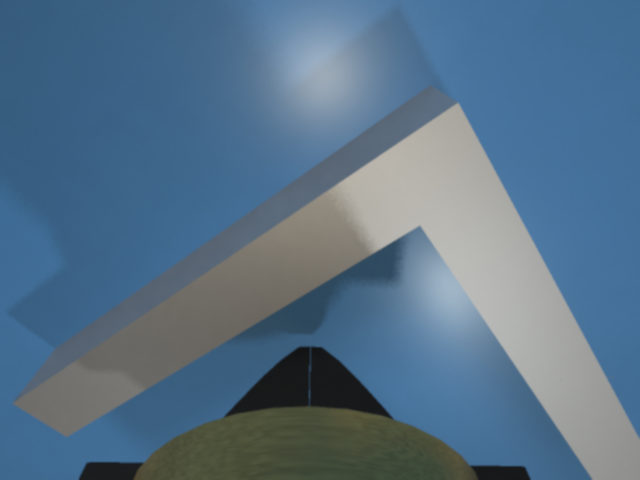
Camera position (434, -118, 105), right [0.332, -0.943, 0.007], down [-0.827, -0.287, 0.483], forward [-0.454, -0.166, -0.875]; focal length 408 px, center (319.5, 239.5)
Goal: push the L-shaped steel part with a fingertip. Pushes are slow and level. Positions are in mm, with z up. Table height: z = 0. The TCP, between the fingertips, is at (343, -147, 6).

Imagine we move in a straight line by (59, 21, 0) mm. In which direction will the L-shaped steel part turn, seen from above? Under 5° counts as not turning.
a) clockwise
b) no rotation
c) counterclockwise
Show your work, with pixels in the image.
The push goes from (310, 351) to (307, 167).
In the image, it goes mostly up.
The center of mass is at (388, 317). Projected to the push's height, it's at (386, 306).
The push's line passes left of the center of mass.
Pushing up, left of the center of mass, turns it clockwise.
Answer: a
